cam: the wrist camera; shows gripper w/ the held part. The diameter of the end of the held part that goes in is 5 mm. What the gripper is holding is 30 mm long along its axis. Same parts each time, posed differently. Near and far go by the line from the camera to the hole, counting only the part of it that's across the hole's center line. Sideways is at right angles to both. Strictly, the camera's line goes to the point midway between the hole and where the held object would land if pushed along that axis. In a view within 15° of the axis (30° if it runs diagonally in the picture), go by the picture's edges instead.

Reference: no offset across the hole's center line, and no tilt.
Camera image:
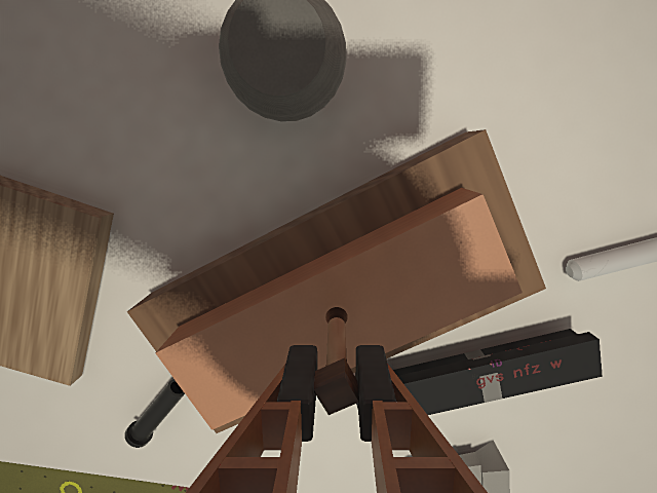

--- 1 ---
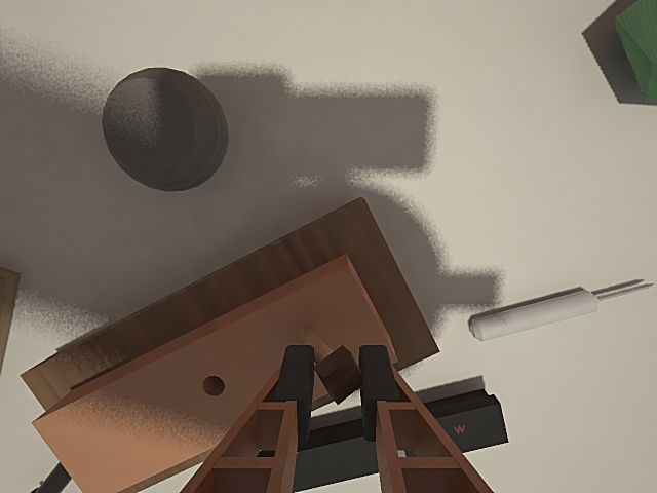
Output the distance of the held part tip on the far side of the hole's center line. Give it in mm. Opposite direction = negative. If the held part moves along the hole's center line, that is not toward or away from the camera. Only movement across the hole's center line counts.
-27.1
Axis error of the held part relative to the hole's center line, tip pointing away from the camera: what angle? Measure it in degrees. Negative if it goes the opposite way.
15
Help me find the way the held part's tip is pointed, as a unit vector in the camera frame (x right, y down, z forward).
[-0.39, -0.06, 0.92]

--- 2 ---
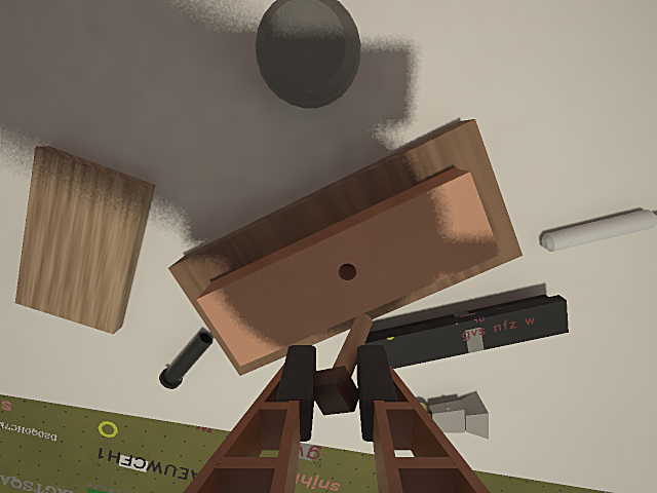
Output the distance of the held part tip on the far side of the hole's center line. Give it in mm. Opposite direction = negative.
3.2
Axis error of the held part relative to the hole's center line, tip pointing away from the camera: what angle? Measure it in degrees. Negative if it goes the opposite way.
-4
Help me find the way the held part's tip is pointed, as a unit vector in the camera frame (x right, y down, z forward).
[0.32, -0.37, 0.87]

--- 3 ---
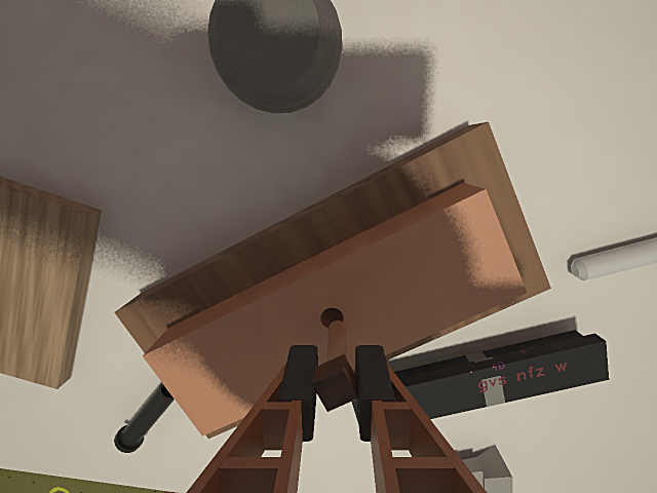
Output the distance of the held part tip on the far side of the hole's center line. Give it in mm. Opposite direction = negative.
3.1
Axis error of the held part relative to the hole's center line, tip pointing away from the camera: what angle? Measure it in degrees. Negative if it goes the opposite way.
4
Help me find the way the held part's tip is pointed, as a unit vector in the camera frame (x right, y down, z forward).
[0.02, -0.18, 0.98]

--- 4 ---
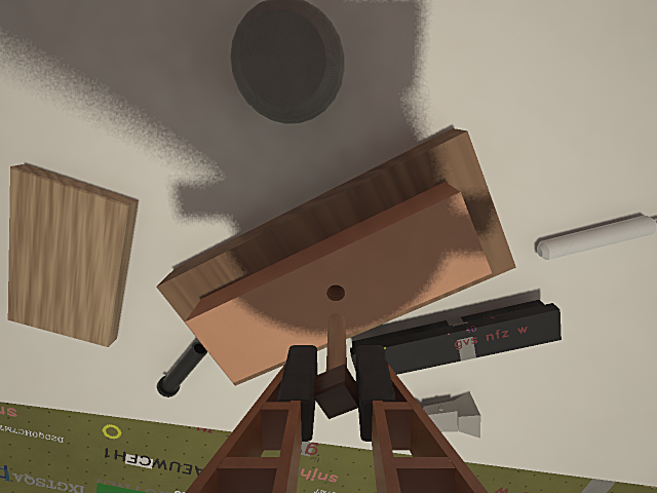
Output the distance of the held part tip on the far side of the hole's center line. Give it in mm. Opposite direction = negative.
-5.6
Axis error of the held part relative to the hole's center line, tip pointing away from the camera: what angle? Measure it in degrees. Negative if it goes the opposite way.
0
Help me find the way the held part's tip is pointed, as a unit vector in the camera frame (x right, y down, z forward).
[0.00, -0.36, 0.93]

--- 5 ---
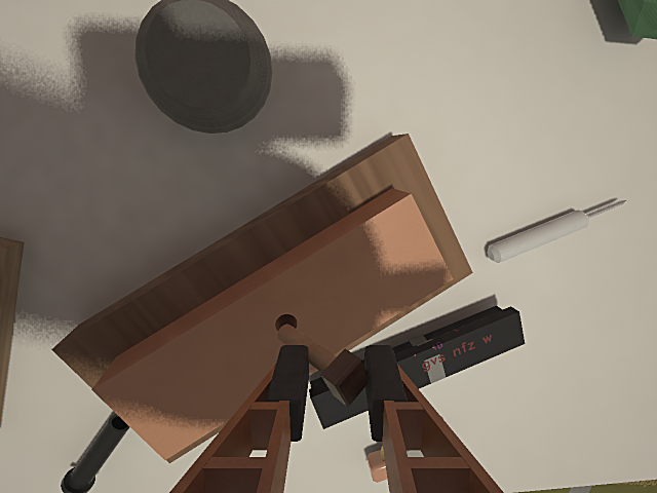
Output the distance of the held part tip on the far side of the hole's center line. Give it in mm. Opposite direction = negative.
-2.2
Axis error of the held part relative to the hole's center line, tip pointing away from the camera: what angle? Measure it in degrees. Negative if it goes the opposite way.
0
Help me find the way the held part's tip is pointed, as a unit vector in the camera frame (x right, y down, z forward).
[-0.63, -0.17, 0.75]
